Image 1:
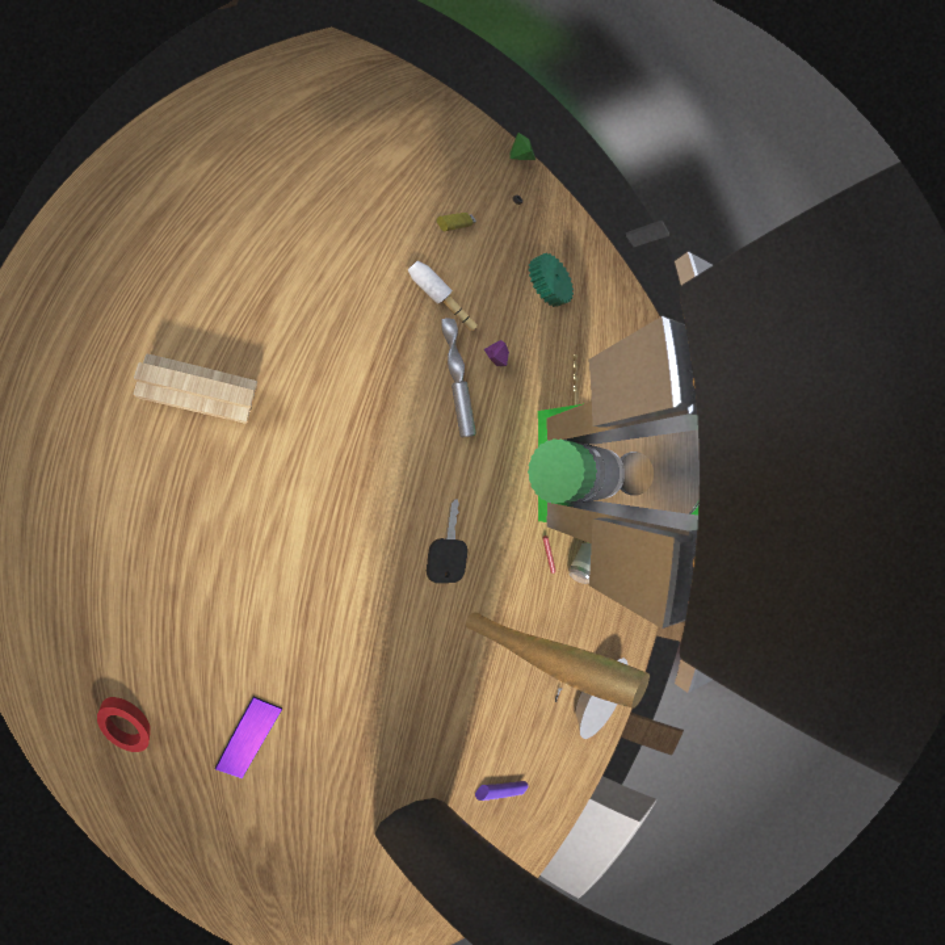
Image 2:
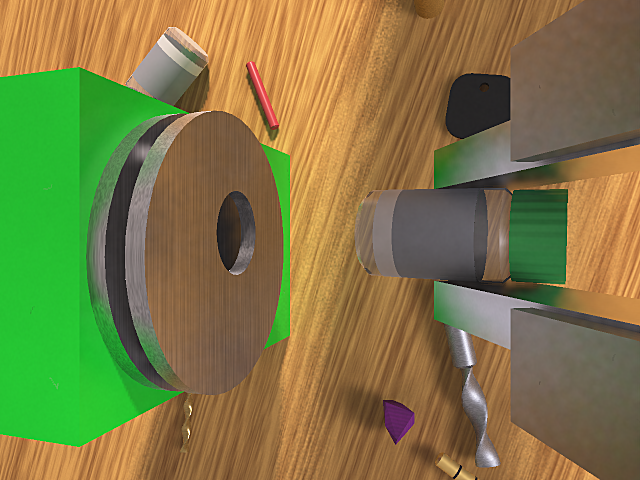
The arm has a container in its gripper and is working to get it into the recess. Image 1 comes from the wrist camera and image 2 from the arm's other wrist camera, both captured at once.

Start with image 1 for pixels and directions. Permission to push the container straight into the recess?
Not yet. Tilt the container's tail end 8° away from the viewer, pivoting on its leading end. Then slide it straight in.
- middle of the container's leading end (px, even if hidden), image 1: (602, 473)
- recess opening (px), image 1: (633, 473)
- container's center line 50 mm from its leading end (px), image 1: (556, 471)
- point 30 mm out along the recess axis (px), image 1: (612, 473)
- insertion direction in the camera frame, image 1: [0.77, 0.00, 0.64]
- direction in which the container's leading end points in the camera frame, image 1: [0.67, 0.02, 0.74]
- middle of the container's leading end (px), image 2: (367, 232)
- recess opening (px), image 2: (237, 232)
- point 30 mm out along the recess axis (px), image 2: (329, 232)
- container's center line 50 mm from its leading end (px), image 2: (562, 236)
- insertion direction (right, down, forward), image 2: [-0.95, 0.00, 0.31]
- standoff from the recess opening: 4.16 cm
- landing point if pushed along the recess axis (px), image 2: (236, 232)
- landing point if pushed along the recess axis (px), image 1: (634, 473)
